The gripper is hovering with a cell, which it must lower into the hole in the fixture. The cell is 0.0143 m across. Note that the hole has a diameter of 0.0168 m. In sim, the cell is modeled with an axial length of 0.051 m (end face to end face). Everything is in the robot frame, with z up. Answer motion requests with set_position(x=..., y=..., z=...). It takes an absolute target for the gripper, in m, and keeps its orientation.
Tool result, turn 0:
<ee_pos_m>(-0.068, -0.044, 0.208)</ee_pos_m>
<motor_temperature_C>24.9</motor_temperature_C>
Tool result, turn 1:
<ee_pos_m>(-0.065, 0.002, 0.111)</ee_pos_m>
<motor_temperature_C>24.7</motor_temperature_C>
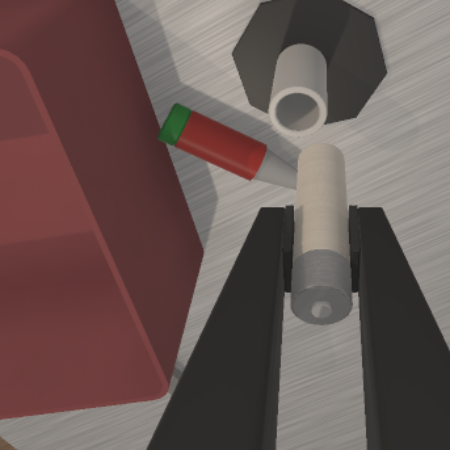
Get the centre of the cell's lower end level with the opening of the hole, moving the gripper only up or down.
set_position(x=-0.065, y=0.002, z=0.069)
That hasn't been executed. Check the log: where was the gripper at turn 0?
(-0.068, -0.044, 0.208)
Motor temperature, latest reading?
24.7 C
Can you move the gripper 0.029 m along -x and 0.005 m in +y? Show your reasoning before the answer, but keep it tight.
Now at (-0.065, 0.002, 0.111)
Move by (-0.029, 0.005, 0.000)
x: -0.065 - 0.029 = -0.094
y: 0.002 + 0.005 = 0.007
z: 0.111 + 0.000 = 0.111
So: set_position(x=-0.094, y=0.007, z=0.111)
